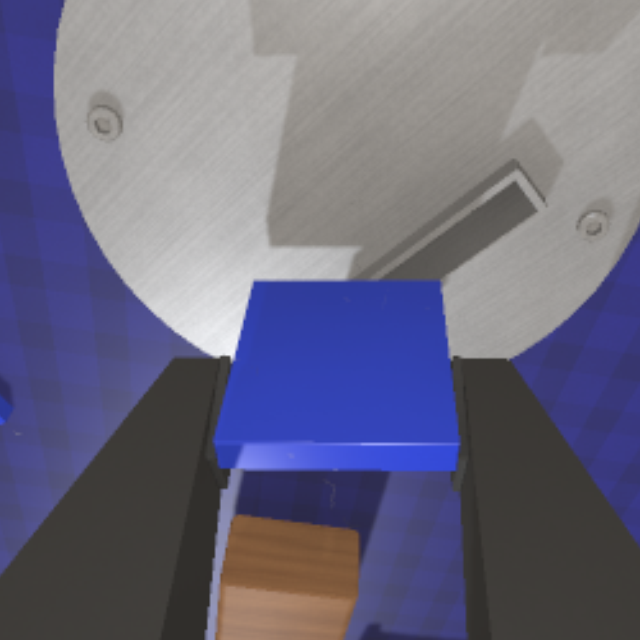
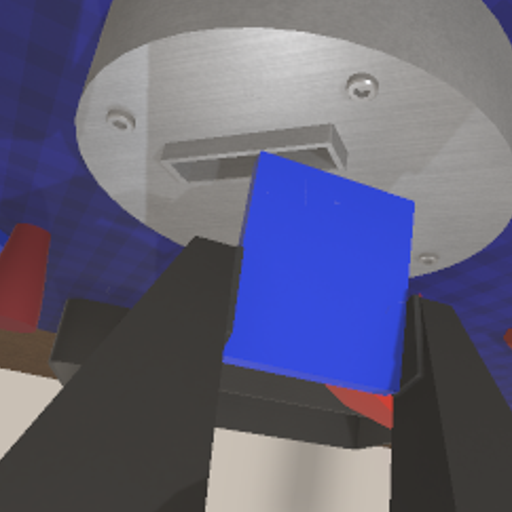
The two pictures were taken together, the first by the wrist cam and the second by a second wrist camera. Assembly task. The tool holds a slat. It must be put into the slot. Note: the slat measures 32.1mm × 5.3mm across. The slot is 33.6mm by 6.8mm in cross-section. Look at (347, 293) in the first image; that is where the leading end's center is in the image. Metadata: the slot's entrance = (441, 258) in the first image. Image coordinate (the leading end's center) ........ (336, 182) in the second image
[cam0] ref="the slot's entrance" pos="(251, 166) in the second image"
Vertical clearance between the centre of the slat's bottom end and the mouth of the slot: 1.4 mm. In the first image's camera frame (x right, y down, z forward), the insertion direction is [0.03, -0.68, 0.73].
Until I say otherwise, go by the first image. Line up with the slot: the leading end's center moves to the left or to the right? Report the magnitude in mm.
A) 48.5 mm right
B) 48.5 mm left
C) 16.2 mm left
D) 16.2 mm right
D
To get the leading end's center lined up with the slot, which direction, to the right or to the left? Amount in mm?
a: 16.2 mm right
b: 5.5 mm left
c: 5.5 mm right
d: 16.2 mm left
a
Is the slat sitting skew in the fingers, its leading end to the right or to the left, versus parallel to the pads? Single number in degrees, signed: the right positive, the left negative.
0
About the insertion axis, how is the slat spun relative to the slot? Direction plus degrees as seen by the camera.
CW 41°
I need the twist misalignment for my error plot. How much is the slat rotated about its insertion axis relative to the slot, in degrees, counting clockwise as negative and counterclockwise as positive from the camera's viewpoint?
-41°
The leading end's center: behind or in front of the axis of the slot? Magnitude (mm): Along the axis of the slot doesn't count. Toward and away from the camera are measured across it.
behind, 5.4 mm
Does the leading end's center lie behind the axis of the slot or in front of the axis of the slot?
behind
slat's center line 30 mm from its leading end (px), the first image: (339, 409)
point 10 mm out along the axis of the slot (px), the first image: (445, 290)
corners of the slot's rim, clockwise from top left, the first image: (353, 299), (515, 181), (538, 211), (377, 323)
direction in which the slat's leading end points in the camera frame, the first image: [0.03, -0.68, 0.73]
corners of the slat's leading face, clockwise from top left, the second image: (261, 149), (415, 200), (402, 212), (253, 163)
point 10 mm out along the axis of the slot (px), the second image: (242, 210)
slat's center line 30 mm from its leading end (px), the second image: (316, 326)
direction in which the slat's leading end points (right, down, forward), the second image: [0.12, -0.94, 0.33]
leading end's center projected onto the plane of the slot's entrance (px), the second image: (337, 176)
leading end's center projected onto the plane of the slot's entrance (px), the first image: (347, 288)
